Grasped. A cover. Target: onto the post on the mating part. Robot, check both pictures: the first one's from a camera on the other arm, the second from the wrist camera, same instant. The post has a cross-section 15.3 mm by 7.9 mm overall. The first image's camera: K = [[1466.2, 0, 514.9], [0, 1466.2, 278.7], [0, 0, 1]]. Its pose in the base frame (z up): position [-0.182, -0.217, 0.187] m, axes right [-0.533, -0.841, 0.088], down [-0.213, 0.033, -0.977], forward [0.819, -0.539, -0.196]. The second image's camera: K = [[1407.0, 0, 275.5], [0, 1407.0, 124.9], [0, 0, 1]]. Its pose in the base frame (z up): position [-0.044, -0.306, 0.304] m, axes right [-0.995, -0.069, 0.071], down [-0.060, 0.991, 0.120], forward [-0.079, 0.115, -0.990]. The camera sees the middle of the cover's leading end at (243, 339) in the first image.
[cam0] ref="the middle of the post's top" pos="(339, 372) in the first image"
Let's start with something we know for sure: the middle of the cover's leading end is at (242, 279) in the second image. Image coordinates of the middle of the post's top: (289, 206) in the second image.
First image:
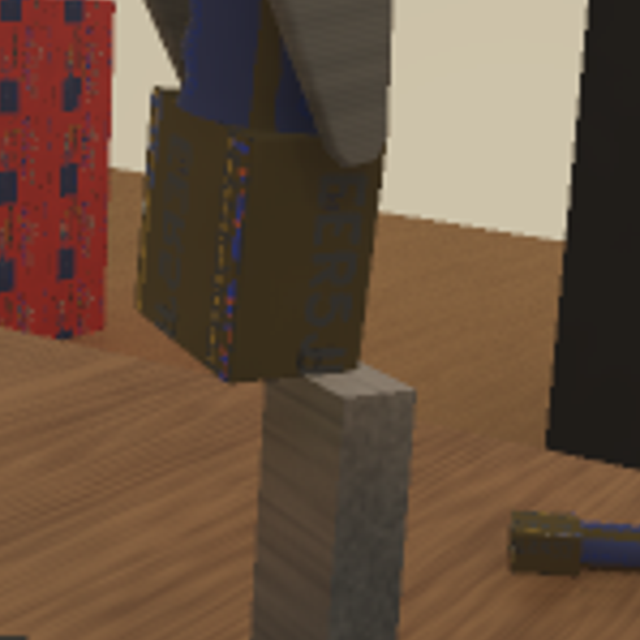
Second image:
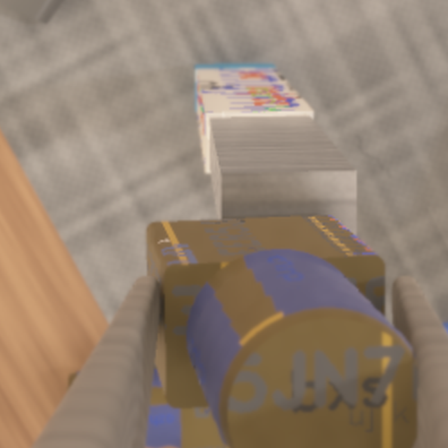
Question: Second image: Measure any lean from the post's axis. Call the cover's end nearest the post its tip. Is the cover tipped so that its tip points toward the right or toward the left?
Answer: Its tip points toward the left.

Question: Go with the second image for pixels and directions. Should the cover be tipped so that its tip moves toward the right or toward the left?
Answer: Its tip should move toward the right.
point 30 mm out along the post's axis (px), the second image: (315, 264)
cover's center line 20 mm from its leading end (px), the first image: (264, 136)

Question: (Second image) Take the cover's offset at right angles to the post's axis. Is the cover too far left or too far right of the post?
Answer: left

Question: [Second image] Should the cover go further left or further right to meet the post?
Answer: right
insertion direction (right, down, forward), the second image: [-0.07, -0.12, 0.99]
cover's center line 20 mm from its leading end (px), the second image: (272, 325)
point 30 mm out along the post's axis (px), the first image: (360, 60)
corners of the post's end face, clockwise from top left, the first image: (266, 355), (335, 349), (416, 389), (343, 397)
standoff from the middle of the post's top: 2.5 mm
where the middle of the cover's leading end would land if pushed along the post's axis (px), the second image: (241, 274)

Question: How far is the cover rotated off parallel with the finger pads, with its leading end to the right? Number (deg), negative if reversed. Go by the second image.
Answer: -9.7

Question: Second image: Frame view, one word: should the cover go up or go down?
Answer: up

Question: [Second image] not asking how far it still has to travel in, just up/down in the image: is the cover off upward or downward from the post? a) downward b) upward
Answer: a
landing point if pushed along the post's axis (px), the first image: (241, 364)
